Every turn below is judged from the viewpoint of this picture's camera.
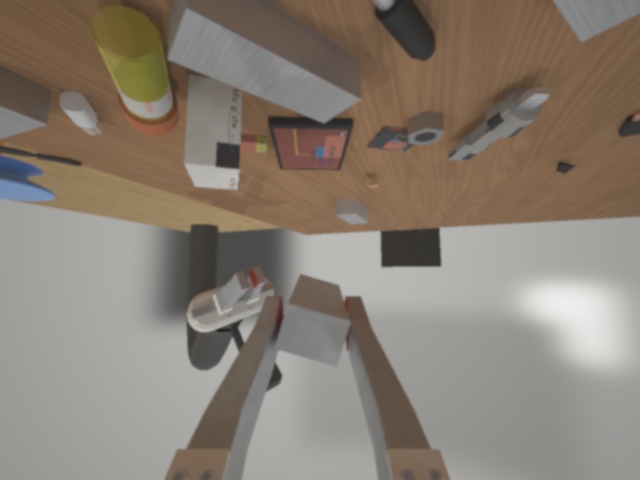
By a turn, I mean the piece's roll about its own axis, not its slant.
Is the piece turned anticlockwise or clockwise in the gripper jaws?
Clockwise
